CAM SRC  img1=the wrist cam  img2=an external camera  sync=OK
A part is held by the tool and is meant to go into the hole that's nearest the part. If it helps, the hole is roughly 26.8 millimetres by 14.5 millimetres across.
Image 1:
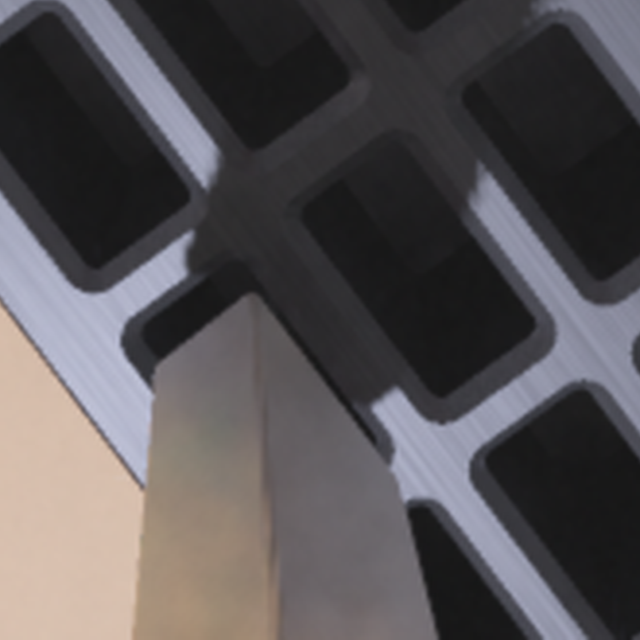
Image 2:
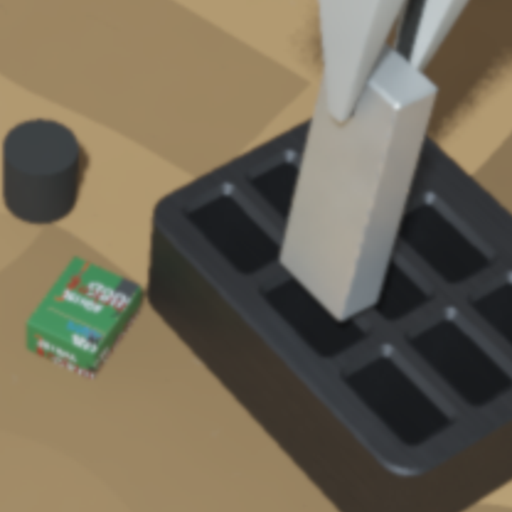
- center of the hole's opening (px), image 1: (257, 395)
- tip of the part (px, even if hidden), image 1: (276, 424)
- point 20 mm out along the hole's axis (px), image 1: (250, 497)
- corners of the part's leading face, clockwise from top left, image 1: (162, 368), (251, 297), (390, 479), (301, 550)
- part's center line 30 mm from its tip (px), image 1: (291, 585)
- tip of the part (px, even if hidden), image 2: (327, 282)
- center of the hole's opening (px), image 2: (315, 309)
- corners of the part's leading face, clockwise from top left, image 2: (282, 262), (315, 245), (373, 302), (339, 319)
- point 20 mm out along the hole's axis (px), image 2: (323, 261)
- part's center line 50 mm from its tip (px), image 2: (362, 146)
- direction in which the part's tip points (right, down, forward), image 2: [-0.08, 0.63, 0.77]
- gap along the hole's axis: 10 mm
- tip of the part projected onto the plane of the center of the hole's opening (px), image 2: (323, 304)
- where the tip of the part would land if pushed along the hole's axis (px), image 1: (278, 379)
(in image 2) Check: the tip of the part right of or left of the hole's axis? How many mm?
right, 2 mm
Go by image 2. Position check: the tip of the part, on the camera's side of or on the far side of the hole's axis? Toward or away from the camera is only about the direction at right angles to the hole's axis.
far side
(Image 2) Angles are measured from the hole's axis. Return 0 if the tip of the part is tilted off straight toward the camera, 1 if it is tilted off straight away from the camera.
0
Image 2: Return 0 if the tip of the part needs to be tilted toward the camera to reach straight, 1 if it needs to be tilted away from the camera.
1
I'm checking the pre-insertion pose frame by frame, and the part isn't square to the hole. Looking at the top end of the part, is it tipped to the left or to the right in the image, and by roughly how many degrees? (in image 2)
To the right, about 3°
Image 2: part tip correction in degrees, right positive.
3
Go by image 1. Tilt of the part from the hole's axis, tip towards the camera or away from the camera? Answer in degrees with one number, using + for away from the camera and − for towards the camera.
4
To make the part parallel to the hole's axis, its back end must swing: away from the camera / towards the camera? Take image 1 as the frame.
away
